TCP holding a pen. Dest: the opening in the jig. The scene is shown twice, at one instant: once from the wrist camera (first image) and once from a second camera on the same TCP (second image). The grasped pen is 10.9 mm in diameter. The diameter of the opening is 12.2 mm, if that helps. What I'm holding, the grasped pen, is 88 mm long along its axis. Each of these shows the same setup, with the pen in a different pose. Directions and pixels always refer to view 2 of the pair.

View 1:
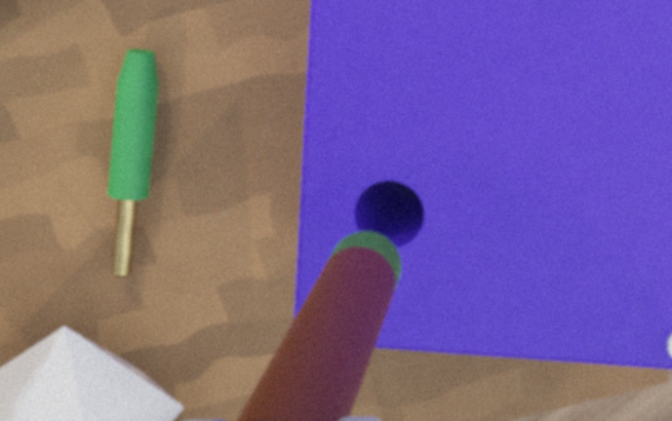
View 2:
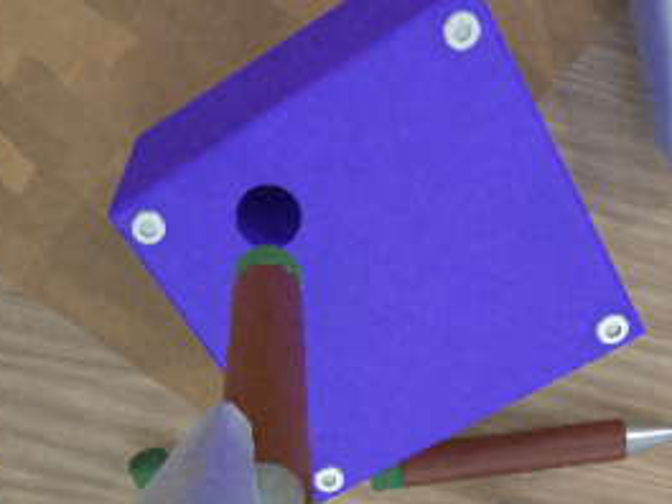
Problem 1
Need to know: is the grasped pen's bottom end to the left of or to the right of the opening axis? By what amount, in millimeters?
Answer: 0.0 mm
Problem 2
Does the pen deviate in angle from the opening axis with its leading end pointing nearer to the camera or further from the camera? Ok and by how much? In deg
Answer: 0°
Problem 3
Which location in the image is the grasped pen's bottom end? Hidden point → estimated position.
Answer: [267, 275]

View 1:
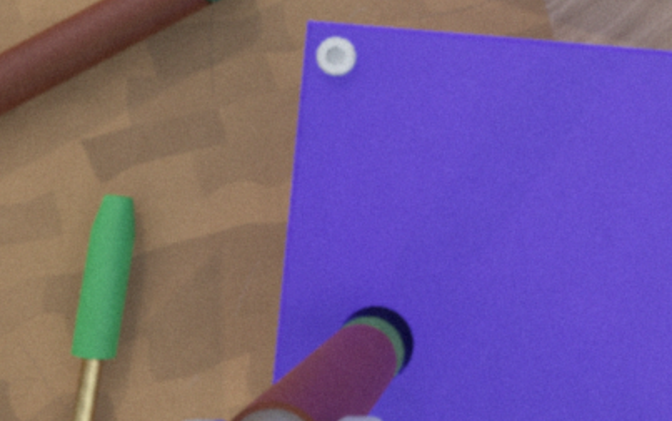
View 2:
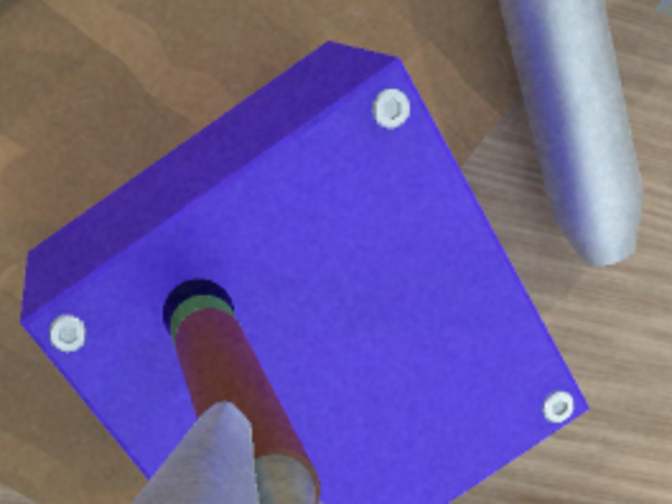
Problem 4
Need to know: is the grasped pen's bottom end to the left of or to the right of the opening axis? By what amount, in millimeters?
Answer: 0.1 mm left
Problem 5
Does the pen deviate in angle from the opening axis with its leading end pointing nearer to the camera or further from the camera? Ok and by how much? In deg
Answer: 0°
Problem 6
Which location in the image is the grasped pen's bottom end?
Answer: [202, 326]

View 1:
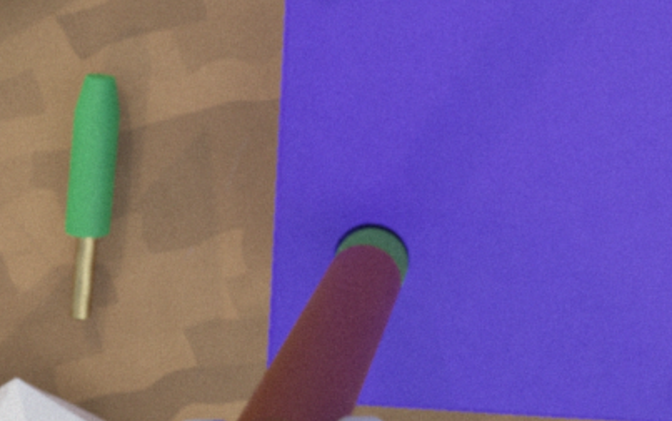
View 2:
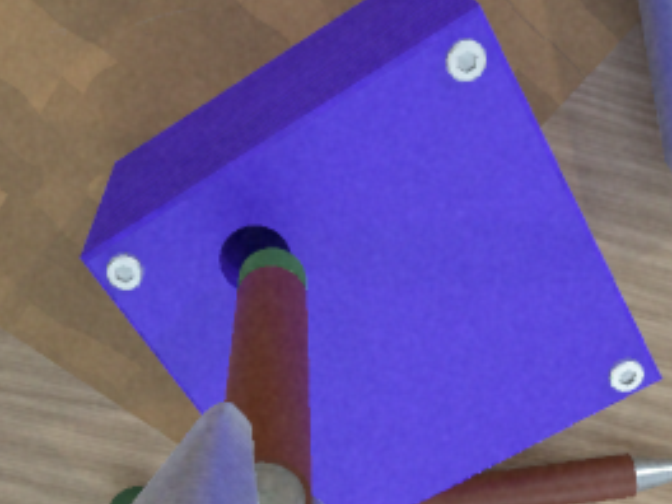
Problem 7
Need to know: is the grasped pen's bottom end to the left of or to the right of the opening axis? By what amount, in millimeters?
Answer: 2.8 mm right
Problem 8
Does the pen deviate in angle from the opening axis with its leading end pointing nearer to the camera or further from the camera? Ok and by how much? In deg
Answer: 1° further
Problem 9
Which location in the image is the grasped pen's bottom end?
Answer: [272, 278]
